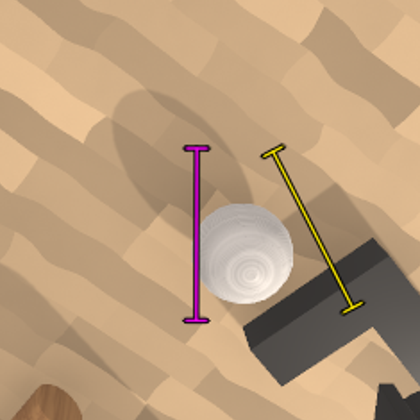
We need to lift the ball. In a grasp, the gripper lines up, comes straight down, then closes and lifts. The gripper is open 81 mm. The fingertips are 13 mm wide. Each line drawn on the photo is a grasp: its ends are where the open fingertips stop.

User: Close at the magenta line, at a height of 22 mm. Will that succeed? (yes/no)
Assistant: no
